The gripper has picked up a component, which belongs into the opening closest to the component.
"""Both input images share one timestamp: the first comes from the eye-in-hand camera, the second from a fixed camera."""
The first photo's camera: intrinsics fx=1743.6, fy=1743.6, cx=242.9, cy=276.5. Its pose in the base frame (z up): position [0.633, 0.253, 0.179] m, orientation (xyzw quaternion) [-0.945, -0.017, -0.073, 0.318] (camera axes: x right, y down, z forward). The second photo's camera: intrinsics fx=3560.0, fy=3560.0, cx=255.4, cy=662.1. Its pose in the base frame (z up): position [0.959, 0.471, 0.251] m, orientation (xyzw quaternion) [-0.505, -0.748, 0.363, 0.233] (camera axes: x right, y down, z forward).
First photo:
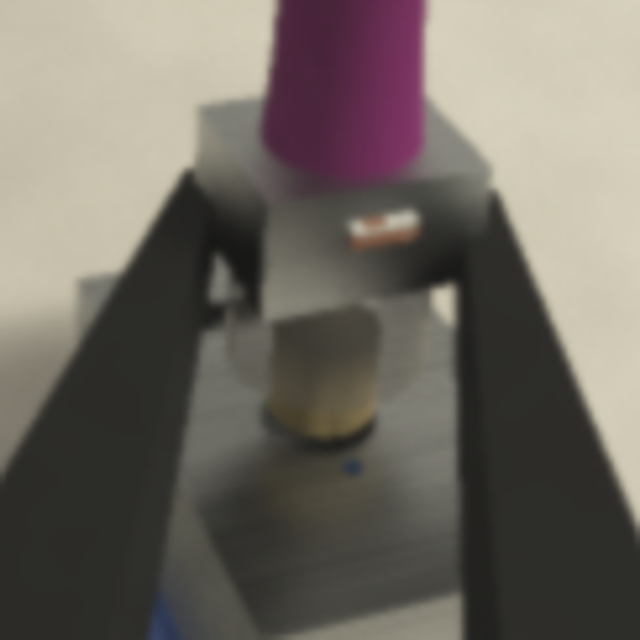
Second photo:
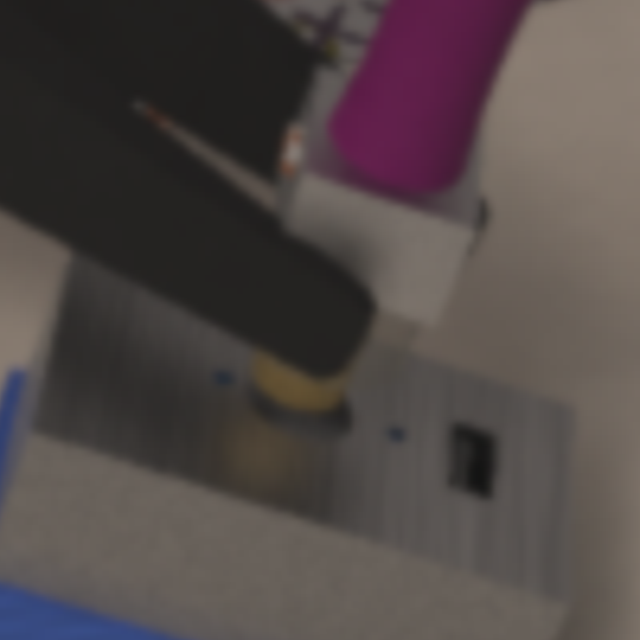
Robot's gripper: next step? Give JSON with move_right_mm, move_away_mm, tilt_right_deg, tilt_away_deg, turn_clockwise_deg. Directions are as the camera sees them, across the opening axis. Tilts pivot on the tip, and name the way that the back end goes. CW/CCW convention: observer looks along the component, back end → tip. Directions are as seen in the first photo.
{"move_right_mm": -0.3, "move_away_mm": 1.4, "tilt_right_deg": 0, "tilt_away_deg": 0, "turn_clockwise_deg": 0}
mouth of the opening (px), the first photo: (318, 415)
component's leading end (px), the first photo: (321, 405)
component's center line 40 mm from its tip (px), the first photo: (347, 50)
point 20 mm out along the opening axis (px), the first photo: (329, 253)
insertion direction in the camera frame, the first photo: [-0.03, 0.83, 0.56]
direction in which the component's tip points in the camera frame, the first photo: [-0.03, 0.83, 0.56]
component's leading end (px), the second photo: (296, 380)
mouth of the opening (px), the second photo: (301, 404)
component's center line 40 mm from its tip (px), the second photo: (426, 77)
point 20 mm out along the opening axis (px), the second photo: (363, 259)
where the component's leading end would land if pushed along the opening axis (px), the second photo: (289, 398)
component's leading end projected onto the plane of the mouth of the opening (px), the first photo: (320, 424)
